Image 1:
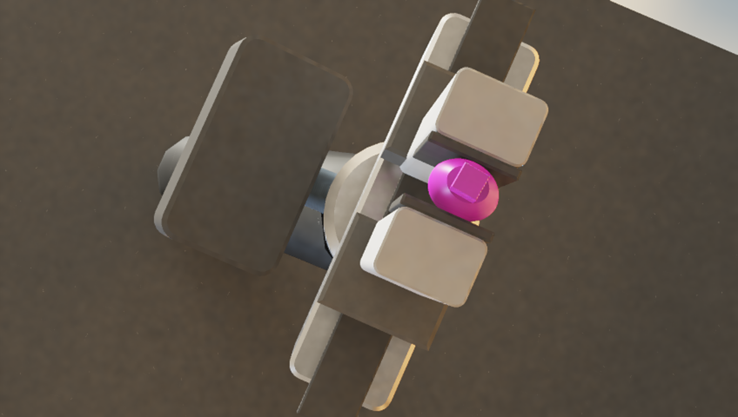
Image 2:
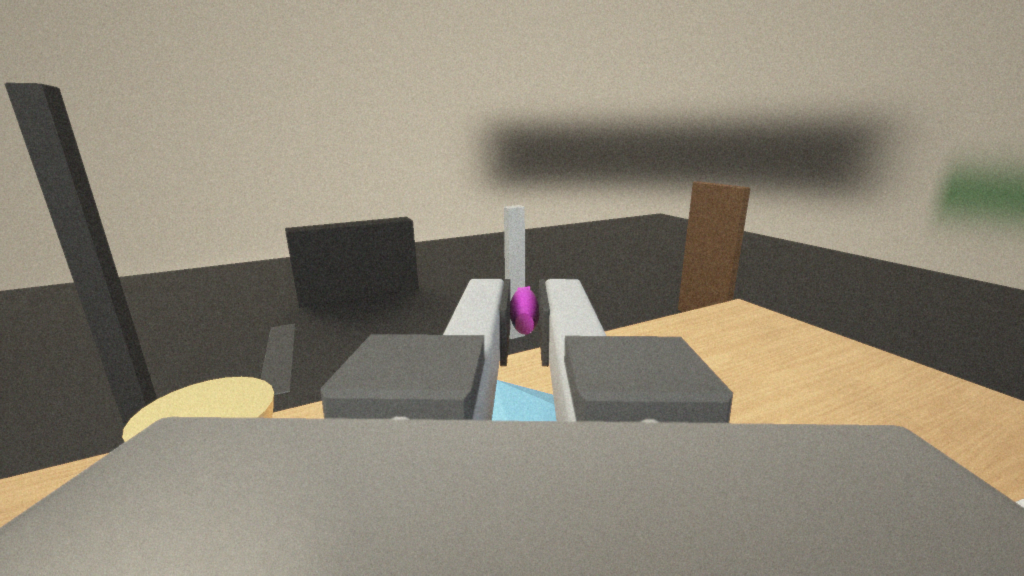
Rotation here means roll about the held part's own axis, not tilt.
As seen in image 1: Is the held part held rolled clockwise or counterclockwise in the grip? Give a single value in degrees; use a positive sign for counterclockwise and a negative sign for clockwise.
-6
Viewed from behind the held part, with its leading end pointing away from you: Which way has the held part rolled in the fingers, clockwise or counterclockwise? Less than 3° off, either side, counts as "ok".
counterclockwise
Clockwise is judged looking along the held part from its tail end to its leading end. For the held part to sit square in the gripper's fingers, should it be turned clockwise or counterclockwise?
clockwise
